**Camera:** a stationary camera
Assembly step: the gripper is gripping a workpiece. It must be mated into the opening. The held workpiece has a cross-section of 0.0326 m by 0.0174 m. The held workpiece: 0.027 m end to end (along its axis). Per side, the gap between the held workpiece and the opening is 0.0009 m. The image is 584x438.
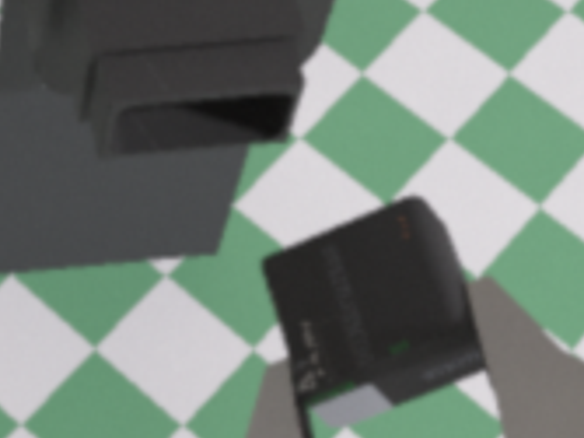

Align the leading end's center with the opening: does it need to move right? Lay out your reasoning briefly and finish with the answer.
Leading end at (353, 246), opening at (200, 123)
Gap along the axis ≈ 29.6 mm
Pushed straight in, it lands at (313, 104)
Its miss has a component of 113.8 px right
Scale that way ≈ 5.3 px/mm
Offset = 113.8 / 5.3 = 21.5 mm
So: No

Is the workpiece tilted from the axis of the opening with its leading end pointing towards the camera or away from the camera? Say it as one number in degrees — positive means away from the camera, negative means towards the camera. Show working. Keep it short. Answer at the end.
Leading end at (353, 246)
20 mm back along its center line: (386, 342)
If it were straight, that would be at (382, 349)
The difference has a component of 5.5 px towards the camera
At about 2.23 px/mm, that's 5.5 / 2.23 = 2.5 mm
Its rear end leans asin(2.5 / 20) = 7° that way, so its leading end points away from the camera
So: 7

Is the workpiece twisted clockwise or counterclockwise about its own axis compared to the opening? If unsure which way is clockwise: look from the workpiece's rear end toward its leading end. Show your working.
Across its leading end, its midline runs from (272, 280) to (435, 211)
Matched to the opening, that would run from (265, 255) to (440, 237)
So it's rolled about 31° counterclockwise
So: Counterclockwise

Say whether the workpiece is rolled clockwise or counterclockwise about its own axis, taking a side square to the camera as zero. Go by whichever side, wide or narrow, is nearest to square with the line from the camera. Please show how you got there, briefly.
Across its leading end, its midline runs from (272, 280) to (435, 211)
Square to the camera, that would run from (267, 271) to (440, 221)
So it's rolled about 13° counterclockwise
So: Counterclockwise
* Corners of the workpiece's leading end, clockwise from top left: (253, 259), (418, 189), (452, 232), (291, 300)
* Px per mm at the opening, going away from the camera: 2.5
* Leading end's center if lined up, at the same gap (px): (235, 265)
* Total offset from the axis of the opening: 21.6 mm
